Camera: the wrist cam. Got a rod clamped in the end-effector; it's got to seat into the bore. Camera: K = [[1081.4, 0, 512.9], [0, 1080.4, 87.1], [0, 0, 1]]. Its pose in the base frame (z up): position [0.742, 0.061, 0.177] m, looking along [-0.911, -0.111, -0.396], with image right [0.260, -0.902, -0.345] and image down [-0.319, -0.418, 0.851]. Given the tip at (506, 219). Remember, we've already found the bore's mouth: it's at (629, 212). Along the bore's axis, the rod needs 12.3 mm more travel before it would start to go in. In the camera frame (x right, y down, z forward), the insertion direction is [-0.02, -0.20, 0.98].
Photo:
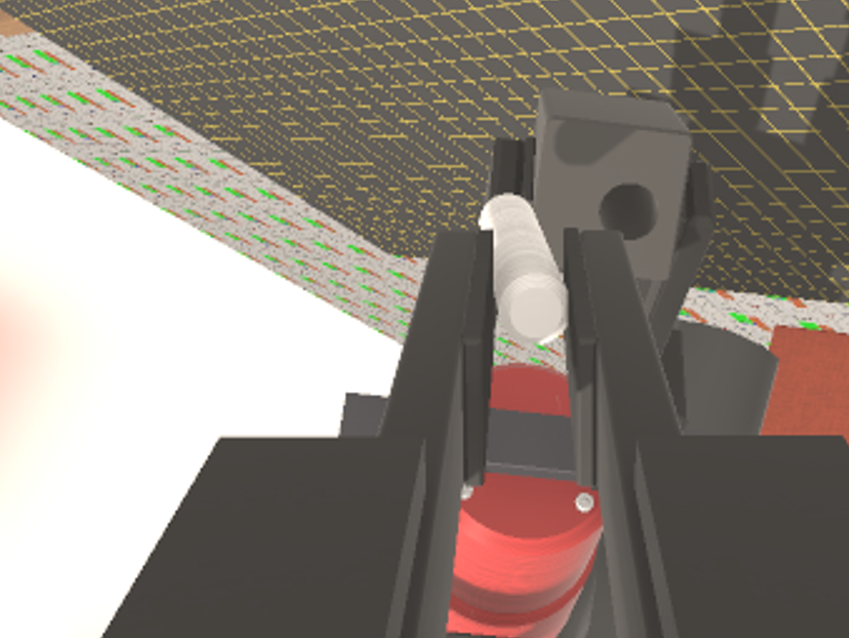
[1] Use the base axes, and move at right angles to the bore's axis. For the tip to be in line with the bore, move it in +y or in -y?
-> -y
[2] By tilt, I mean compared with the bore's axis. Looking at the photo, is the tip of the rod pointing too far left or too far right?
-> It's pointing too far left.
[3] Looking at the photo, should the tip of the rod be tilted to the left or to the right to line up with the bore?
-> To the right.
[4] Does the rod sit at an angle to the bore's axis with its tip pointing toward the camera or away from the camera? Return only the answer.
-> Away
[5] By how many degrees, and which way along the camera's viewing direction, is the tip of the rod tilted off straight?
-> 4° away from the camera
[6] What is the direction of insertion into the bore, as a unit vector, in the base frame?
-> [-0.83, 0.00, -0.55]
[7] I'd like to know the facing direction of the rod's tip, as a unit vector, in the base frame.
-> [-0.89, 0.01, -0.46]
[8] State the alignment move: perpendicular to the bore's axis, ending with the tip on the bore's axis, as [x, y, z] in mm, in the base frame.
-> [4.4, -22.9, -6.4]
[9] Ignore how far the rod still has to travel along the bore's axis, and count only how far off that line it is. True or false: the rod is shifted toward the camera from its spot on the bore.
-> True
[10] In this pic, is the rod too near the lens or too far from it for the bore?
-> Too near
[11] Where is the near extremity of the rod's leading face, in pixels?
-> (502, 200)
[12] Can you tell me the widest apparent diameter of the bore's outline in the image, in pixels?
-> 60 px
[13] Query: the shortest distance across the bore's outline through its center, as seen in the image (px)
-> 57 px
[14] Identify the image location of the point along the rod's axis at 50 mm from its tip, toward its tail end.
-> (534, 305)
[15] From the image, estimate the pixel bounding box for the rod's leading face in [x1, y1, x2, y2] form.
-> [487, 200, 526, 237]
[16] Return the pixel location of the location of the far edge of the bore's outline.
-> (634, 239)
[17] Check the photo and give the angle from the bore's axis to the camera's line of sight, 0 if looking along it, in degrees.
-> 20°
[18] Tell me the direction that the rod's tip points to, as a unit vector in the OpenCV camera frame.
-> [-0.08, -0.12, 0.99]
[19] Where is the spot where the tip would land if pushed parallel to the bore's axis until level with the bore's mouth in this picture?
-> (505, 198)
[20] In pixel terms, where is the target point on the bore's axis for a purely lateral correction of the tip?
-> (637, 233)
